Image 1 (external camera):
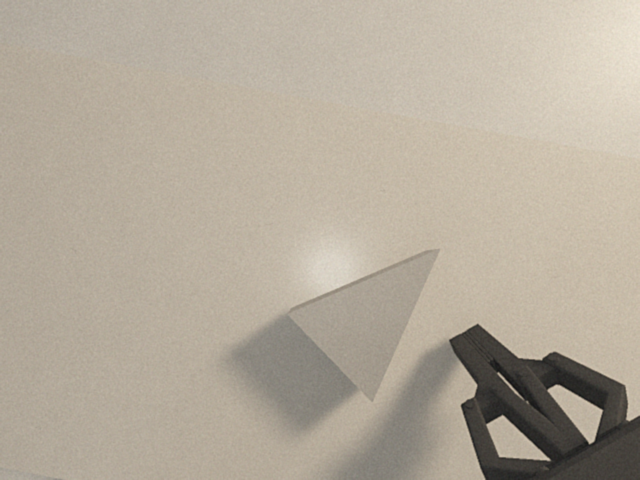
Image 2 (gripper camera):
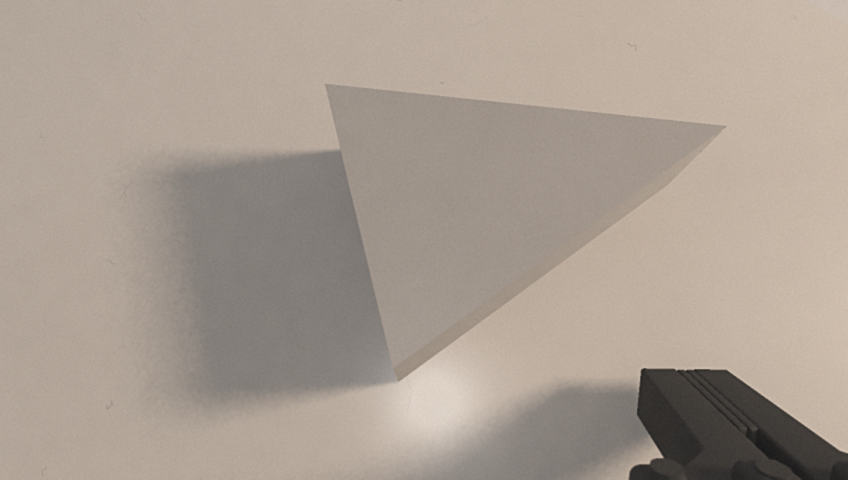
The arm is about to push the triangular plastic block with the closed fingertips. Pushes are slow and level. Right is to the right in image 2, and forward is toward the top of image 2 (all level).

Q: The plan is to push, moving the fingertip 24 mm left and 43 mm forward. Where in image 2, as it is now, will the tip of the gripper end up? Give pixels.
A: (554, 207)

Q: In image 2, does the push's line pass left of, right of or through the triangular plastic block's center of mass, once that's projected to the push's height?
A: Right of it

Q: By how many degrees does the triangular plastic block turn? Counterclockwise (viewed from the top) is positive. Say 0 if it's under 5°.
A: 24

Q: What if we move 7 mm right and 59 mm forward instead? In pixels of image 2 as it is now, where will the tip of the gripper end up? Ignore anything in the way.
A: (674, 145)
